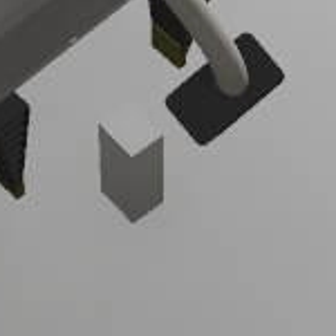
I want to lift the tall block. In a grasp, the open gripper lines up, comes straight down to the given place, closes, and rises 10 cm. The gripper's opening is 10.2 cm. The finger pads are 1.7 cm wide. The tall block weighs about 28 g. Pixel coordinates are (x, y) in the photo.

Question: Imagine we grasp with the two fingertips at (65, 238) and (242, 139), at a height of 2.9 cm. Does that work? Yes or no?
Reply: Yes
